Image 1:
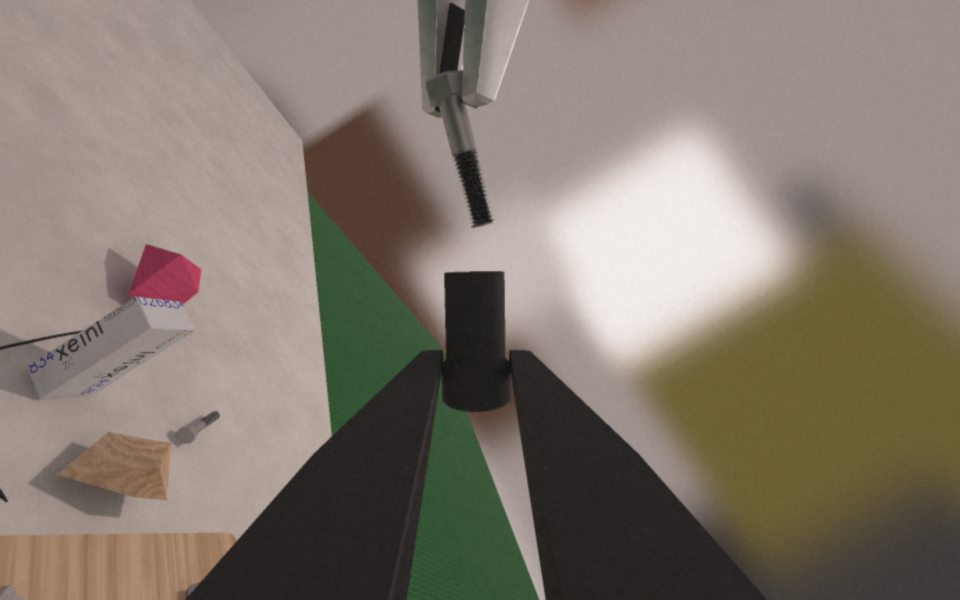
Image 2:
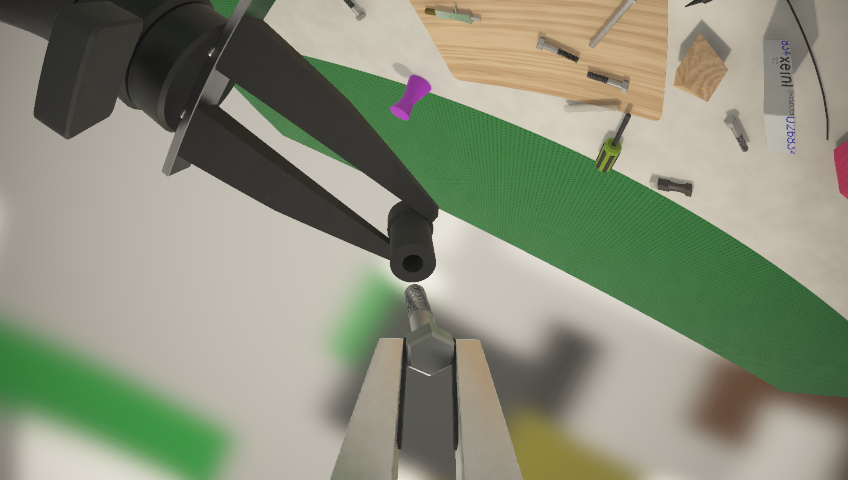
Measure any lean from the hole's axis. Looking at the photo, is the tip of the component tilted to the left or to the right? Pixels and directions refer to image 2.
To the left.
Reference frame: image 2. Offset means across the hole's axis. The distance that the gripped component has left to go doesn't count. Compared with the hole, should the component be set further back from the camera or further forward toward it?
Further forward
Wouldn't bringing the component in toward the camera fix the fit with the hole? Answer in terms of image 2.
Yes
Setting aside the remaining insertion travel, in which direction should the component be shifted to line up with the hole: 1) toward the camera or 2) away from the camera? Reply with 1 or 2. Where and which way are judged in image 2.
1
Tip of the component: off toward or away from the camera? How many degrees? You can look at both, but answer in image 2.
Away, 15°
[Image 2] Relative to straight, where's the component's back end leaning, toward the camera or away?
It's leaning toward the camera.
